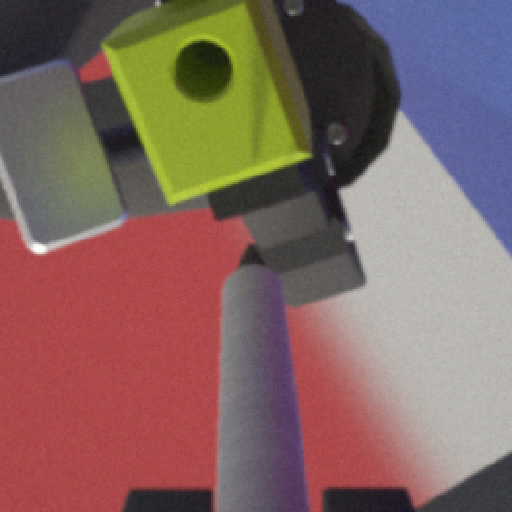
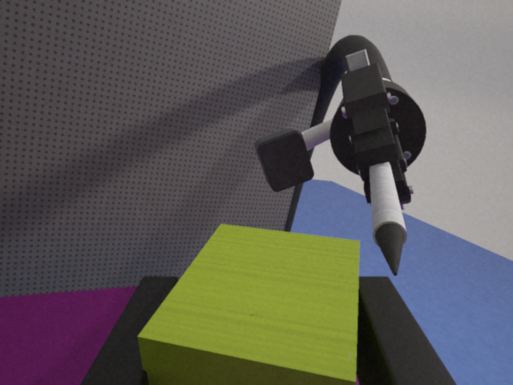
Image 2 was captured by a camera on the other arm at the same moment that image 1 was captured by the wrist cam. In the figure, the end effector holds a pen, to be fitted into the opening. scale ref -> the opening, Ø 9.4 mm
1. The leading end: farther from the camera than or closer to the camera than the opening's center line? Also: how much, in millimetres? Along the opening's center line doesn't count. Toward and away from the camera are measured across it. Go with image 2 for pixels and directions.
closer, 3.7 mm
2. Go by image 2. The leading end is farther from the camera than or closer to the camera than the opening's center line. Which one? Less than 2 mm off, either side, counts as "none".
closer
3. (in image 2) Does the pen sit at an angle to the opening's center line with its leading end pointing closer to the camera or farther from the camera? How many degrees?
closer, 4°
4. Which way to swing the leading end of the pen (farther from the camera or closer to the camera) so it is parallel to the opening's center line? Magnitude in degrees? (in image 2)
farther, 4°
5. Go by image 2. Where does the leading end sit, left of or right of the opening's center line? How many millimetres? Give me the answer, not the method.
right, 28.6 mm
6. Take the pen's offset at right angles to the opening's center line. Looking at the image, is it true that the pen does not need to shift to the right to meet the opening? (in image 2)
Yes
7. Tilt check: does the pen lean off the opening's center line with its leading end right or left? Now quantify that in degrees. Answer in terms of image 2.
0°
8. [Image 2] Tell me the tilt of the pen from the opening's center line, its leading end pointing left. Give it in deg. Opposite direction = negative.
0
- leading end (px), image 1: (250, 245)
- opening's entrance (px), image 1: (203, 69)
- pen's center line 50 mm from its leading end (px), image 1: (257, 394)
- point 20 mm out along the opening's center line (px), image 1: (190, 96)
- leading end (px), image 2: (395, 274)
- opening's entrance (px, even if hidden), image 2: (264, 279)
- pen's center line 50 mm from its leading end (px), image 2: (384, 198)
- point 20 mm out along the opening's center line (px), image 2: (281, 237)
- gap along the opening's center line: 6.3 mm
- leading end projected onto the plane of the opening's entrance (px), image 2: (397, 291)
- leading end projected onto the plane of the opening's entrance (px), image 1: (251, 232)
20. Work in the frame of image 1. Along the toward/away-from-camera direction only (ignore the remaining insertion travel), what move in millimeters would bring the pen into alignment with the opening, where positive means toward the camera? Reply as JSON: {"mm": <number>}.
{"mm": 25.3}
